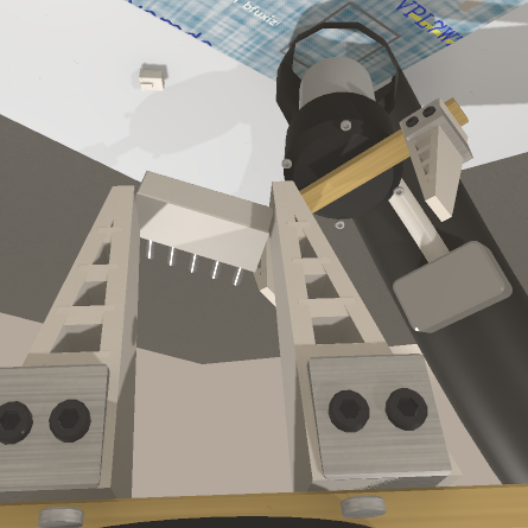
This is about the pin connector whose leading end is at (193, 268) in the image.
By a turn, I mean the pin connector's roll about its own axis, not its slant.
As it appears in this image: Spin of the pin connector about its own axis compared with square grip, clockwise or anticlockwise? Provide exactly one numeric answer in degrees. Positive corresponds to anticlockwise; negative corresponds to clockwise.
-17
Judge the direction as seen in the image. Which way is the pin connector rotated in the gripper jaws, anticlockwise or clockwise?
clockwise
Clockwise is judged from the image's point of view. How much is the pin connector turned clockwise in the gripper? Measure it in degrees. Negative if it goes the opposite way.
17
